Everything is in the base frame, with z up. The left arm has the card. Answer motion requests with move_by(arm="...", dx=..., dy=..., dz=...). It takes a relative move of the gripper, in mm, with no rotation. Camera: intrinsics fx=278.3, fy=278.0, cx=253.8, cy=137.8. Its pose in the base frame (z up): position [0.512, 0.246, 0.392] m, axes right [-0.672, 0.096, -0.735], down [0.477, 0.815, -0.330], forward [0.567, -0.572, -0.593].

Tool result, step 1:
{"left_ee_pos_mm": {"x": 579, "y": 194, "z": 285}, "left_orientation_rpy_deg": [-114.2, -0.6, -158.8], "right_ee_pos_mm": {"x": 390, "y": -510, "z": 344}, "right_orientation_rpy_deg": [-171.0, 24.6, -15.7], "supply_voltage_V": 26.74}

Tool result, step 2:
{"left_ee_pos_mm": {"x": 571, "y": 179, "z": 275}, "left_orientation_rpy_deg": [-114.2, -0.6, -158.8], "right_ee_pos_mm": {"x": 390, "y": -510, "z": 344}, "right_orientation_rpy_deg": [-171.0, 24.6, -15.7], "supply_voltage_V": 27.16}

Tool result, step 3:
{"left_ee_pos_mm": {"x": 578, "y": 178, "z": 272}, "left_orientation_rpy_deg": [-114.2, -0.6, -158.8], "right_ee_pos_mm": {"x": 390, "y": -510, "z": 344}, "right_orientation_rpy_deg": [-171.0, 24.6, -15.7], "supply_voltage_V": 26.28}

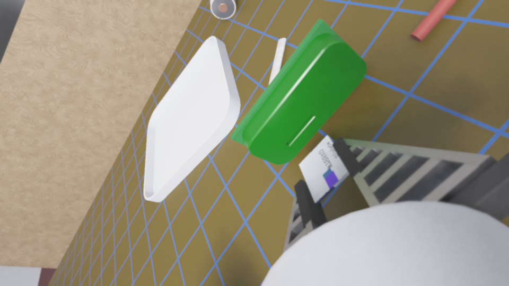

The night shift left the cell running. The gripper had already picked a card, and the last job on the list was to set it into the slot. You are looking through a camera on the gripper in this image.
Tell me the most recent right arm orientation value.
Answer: [-171.0, 24.6, -15.7]
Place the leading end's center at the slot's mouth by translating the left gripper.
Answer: move_by(arm="left", dx=8, dy=-21, dz=-4)
